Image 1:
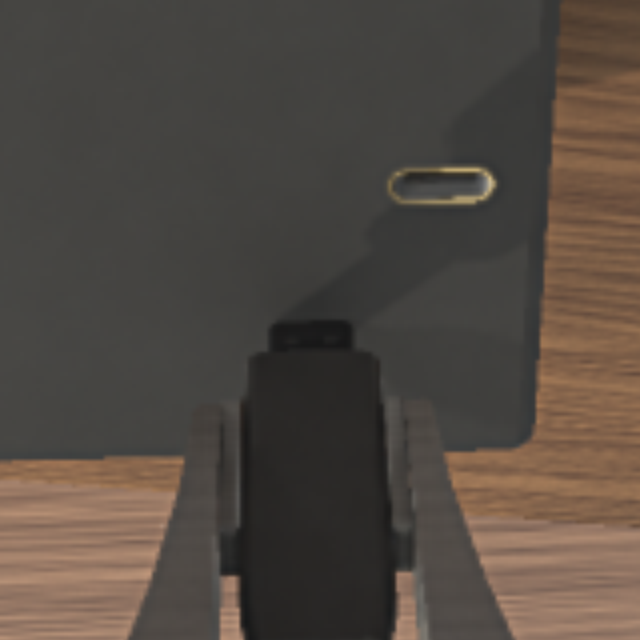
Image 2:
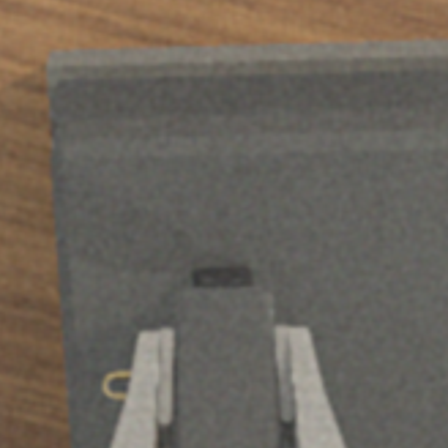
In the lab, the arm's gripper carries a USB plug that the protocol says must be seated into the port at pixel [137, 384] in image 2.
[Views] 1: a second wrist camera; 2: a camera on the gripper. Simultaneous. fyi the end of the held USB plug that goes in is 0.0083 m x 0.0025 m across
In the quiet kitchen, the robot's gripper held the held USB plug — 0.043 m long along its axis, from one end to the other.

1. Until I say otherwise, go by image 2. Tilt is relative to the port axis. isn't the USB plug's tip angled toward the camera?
yes
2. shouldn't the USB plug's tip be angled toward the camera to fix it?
no
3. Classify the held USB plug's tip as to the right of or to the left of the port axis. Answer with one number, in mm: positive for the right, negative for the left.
11.4
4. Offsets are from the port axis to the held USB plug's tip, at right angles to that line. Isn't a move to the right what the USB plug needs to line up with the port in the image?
No
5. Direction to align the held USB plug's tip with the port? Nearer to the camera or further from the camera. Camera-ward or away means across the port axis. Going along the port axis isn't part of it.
Further
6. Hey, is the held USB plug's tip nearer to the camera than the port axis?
Yes
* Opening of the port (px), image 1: (440, 185)
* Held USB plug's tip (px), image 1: (310, 329)
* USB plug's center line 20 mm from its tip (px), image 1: (314, 467)
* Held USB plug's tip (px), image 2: (222, 273)
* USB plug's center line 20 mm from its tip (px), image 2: (224, 370)
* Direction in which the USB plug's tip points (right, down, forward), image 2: [-0.01, -0.46, 0.89]
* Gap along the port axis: 0.3 mm
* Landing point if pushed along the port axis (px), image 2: (222, 272)
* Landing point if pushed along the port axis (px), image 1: (310, 327)
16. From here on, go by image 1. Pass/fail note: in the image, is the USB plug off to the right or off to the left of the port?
Off to the left
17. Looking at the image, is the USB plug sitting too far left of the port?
Yes
